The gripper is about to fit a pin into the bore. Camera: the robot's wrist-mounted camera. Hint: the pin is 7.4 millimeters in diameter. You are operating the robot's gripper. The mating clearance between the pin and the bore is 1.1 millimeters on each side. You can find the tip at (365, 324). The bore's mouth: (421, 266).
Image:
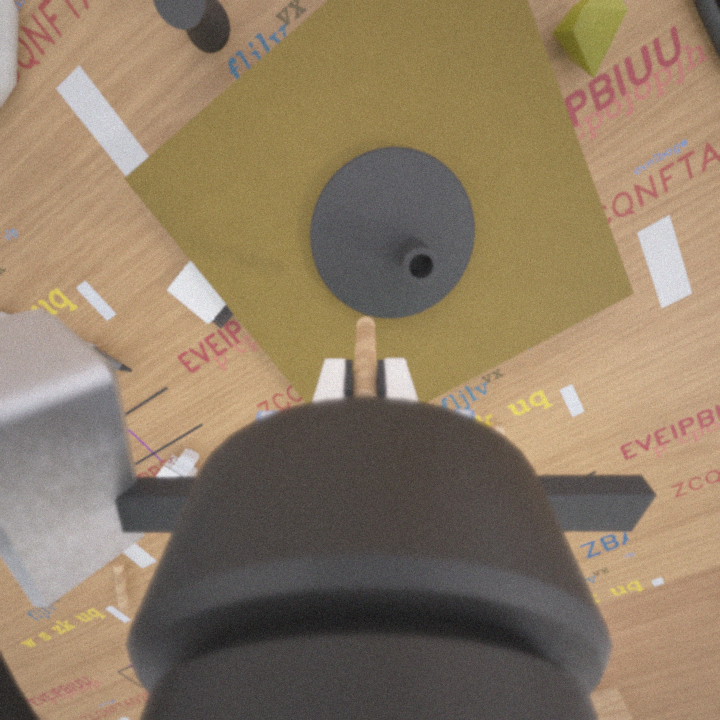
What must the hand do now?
Swing the pin's rear end 5° closer to the camera, pivoting on its tip. Move the pin 26.9 mm right and 17.6 mm closer to the camera. Then push it straight in.
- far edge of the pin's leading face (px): (367, 331)
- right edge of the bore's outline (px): (433, 263)
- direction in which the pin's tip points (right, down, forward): [0.02, -0.49, 0.87]
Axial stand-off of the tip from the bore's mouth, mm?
Unclear from nearly end-on: about 0 to 14 mm. A side view would help.
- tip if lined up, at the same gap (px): (421, 266)
